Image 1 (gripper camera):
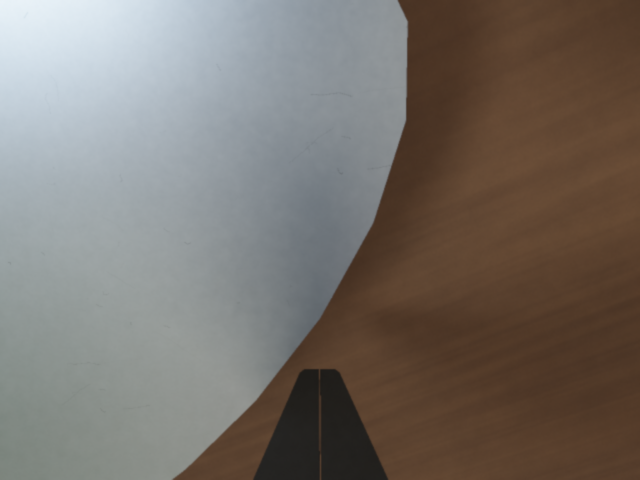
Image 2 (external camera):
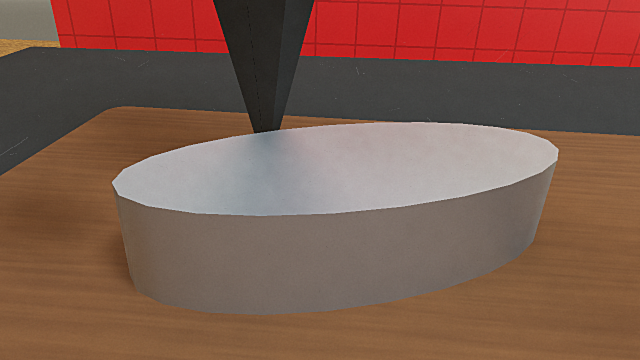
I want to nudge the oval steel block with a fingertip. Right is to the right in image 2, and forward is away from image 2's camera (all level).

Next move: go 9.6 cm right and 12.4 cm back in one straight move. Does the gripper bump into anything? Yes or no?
Yes
